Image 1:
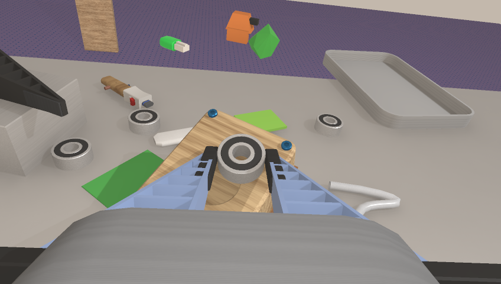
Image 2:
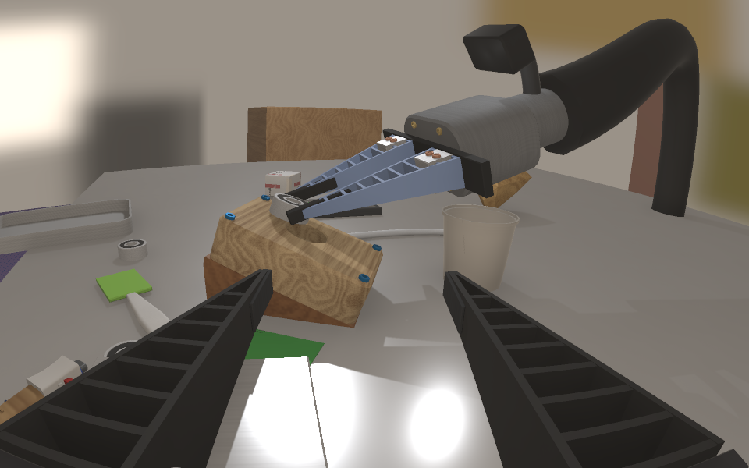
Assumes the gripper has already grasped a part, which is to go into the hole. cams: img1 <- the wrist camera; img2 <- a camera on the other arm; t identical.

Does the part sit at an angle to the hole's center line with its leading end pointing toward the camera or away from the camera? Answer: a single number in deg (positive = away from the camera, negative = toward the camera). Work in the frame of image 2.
-6
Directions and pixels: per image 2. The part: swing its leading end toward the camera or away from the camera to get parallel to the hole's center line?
away
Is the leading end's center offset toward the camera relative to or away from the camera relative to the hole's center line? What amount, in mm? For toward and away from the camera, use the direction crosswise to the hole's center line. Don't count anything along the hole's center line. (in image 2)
away, 9.5 mm
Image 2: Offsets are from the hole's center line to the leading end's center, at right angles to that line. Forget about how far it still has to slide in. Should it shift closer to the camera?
Yes
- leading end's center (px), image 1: (241, 163)
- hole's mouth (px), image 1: (215, 181)
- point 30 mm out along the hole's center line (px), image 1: (205, 148)
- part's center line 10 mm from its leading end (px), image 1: (241, 152)
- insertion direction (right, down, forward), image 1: [0.06, 0.59, 0.80]
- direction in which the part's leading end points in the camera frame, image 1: [-0.05, 0.59, 0.81]
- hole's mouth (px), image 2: (306, 231)
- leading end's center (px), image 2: (288, 216)
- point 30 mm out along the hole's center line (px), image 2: (324, 185)
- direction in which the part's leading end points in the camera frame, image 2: [-0.35, 0.91, 0.22]
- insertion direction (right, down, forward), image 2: [-0.38, 0.87, 0.31]
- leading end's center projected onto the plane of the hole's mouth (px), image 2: (287, 218)
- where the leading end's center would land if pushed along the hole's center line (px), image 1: (241, 165)
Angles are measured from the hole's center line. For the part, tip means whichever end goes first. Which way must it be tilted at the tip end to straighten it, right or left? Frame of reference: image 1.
right
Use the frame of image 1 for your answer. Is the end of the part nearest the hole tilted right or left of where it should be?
left
